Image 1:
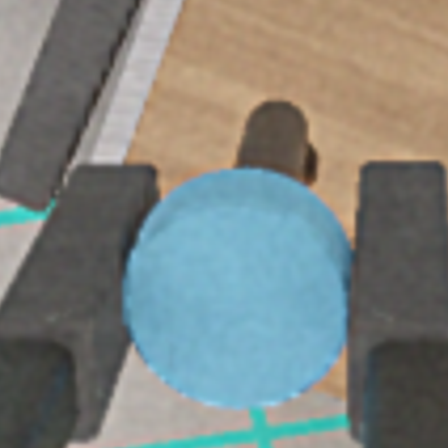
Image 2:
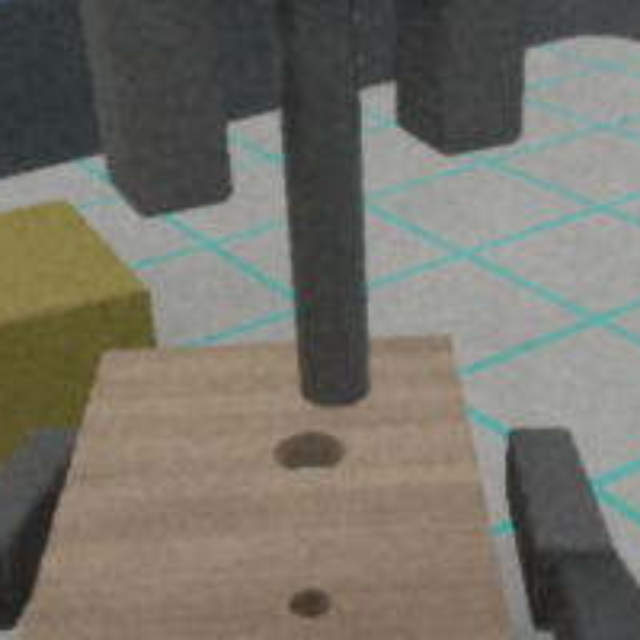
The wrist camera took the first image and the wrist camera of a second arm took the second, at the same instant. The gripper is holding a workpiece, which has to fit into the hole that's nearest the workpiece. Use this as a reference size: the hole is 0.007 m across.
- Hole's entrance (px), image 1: (285, 165)
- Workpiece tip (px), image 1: (277, 128)
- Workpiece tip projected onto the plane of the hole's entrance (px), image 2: (340, 490)
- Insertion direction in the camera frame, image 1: [0.05, -0.38, 0.92]
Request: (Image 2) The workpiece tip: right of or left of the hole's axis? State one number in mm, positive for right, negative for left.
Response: 2.6
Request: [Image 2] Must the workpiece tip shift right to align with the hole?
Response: No
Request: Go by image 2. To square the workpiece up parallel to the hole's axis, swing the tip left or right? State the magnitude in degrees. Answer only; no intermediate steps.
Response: 0 deg
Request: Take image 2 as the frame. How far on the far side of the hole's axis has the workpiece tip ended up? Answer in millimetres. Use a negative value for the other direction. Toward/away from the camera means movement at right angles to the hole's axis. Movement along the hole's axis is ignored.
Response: -6.8
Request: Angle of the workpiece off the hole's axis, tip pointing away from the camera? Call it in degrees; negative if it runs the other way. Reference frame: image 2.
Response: 0
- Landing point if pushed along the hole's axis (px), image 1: (284, 96)
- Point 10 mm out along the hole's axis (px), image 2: (303, 358)
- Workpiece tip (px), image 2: (335, 392)
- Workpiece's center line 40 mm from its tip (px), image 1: (237, 301)
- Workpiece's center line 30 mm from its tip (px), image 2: (315, 27)
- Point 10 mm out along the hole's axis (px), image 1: (278, 199)
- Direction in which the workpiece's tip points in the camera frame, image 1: [0.05, -0.38, 0.92]
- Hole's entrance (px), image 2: (309, 451)
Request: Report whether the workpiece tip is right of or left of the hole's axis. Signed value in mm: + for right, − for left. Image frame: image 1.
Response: -1.6
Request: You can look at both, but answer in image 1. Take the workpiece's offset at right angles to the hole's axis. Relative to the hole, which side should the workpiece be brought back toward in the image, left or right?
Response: Right
